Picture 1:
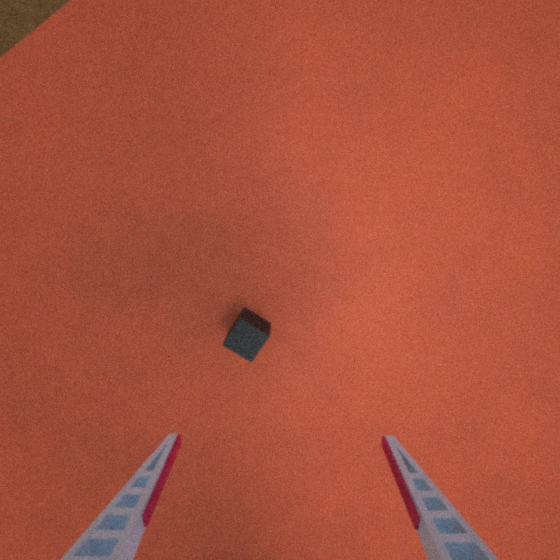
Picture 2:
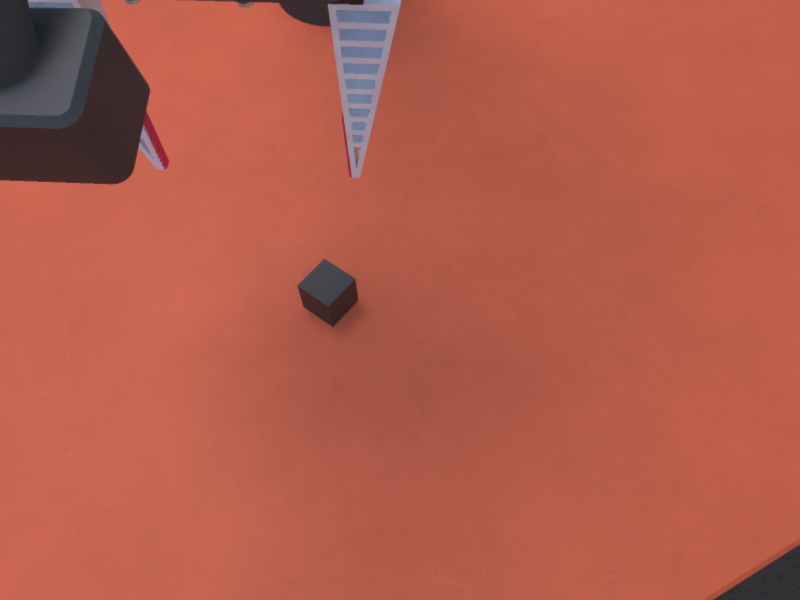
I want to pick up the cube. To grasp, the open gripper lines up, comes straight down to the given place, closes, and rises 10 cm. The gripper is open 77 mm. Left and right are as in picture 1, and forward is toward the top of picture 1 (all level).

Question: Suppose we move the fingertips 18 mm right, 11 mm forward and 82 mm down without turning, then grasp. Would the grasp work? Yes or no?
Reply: No

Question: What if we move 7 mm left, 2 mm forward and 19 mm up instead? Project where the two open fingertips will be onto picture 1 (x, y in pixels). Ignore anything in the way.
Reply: [141, 476] and [377, 479]

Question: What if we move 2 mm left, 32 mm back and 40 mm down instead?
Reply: [204, 434] and [350, 435]

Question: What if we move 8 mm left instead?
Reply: [160, 438] and [360, 440]

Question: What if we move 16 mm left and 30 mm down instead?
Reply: [166, 393] and [328, 394]
